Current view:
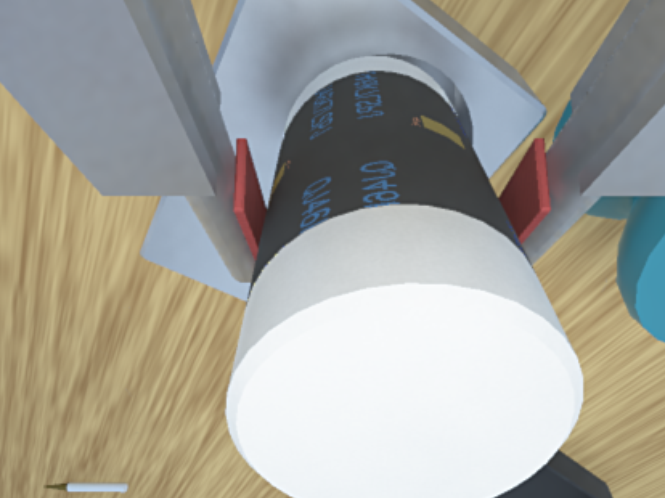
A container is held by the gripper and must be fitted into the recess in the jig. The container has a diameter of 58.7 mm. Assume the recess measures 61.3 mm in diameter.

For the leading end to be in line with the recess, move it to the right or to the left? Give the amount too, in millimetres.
4 mm right
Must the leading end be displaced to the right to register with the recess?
yes
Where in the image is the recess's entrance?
(382, 154)
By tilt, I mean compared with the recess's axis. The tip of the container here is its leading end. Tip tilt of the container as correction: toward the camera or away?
As correction, the tip should be tilted 4° toward the camera.
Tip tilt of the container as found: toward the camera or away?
As found, the tip is tilted 4° away from the camera.
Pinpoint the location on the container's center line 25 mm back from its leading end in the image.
(373, 186)
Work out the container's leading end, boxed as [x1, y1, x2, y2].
[288, 62, 452, 226]
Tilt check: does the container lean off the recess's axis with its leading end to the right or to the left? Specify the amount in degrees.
1 deg right
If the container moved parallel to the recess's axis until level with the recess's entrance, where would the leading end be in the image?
(369, 151)
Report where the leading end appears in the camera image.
(370, 153)
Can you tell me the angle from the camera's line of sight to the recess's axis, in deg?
26
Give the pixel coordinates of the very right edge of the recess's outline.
(473, 134)
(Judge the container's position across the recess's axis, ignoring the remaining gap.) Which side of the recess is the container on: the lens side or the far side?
the lens side
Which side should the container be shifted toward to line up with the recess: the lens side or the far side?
the far side
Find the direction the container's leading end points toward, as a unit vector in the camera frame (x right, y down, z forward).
[0.00, -0.69, 0.72]
